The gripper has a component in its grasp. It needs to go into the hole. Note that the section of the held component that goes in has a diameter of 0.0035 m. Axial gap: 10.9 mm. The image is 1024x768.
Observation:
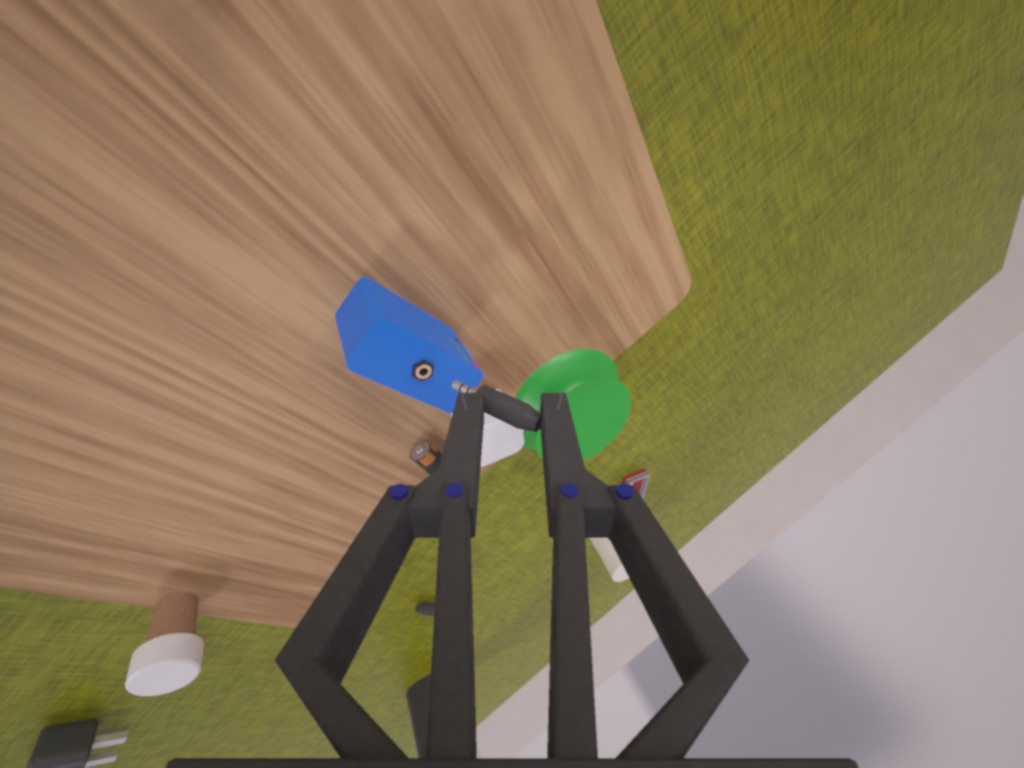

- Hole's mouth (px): (423, 371)
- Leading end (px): (453, 384)
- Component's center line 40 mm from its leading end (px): (537, 423)
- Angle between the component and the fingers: 55 deg
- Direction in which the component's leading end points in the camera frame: [-0.82, -0.35, 0.46]
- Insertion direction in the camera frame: [-0.41, -0.55, 0.73]
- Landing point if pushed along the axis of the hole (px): (445, 369)
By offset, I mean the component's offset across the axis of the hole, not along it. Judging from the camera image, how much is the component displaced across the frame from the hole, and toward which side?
8.5 mm toward the right
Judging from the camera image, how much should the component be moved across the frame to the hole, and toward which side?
8.5 mm toward the left
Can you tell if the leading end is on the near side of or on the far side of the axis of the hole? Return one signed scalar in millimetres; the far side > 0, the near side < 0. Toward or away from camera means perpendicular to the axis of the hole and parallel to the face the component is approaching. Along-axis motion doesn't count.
+4.2
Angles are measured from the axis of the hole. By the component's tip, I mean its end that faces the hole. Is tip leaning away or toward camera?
toward
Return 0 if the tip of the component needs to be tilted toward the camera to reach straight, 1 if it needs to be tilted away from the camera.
1
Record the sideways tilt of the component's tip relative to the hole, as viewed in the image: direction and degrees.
Left, 29°
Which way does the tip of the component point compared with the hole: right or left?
Left
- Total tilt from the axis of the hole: 31 deg
